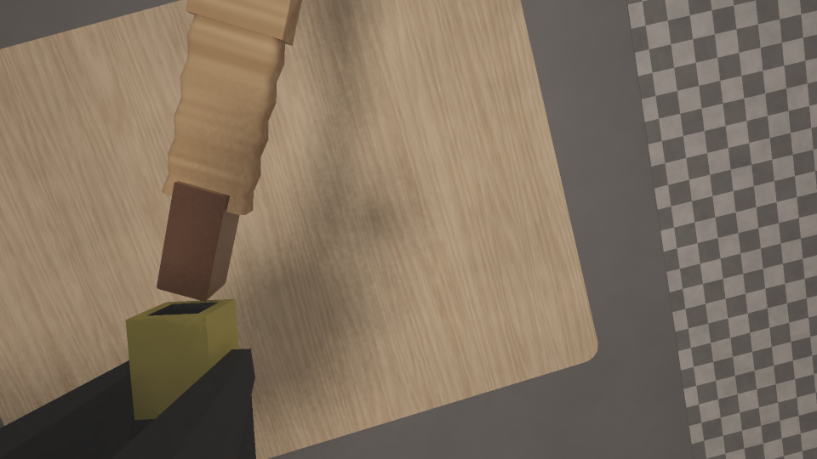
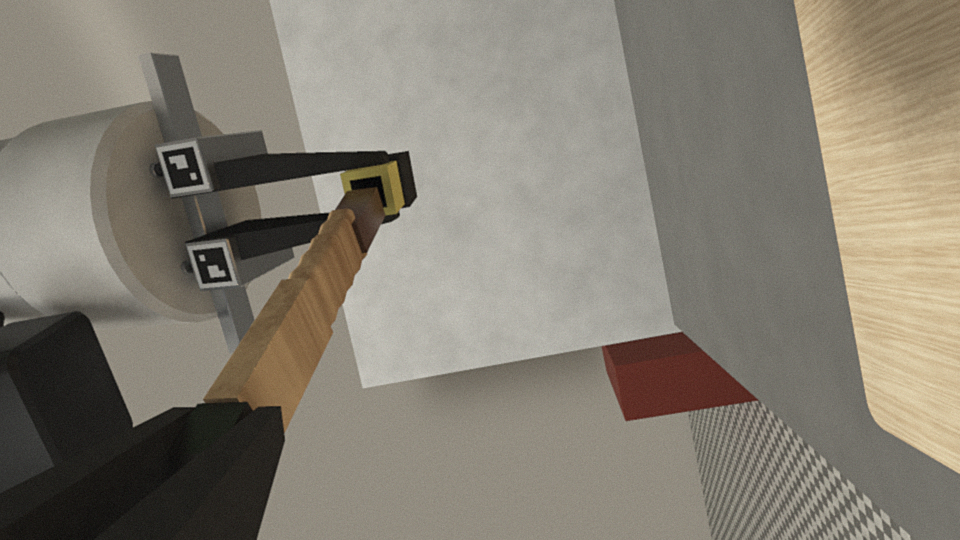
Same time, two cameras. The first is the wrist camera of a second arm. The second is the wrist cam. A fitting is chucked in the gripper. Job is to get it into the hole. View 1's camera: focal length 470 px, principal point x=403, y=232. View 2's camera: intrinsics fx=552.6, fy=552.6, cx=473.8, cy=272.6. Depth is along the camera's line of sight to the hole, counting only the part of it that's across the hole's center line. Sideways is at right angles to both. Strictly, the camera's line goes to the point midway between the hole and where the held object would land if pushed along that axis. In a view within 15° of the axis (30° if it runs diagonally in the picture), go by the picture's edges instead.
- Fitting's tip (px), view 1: x=192, y=287
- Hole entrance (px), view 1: x=184, y=308
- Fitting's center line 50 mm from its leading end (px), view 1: x=242, y=23
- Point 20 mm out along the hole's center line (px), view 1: x=176, y=207
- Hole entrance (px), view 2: x=368, y=193
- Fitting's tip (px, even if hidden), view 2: x=366, y=202
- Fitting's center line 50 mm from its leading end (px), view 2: x=306, y=309
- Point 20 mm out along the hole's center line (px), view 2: x=354, y=204
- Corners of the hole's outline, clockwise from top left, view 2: x=349, y=180, x=380, y=175, x=387, y=207, x=356, y=212
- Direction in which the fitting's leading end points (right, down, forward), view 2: [0.12, -0.59, 0.80]
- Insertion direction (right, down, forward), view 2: [0.01, -0.28, 0.96]
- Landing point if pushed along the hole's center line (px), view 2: x=369, y=200
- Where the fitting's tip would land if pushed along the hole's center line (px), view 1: x=194, y=308
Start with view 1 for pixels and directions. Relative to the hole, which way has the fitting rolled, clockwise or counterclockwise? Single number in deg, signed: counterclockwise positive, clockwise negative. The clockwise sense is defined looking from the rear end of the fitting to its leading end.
+0.4
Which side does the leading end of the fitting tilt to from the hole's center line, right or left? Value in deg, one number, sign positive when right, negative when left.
-12.7
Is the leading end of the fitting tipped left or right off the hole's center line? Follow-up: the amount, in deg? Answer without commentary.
Left, 12.7°
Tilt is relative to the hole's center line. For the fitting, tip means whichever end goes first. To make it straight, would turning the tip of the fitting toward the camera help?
Yes
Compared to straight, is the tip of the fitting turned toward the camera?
No
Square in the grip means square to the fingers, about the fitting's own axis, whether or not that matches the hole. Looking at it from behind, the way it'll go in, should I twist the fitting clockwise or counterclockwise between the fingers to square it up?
clockwise
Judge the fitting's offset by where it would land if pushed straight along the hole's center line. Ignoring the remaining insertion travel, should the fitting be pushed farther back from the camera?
Yes.
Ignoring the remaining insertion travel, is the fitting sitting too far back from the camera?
No.
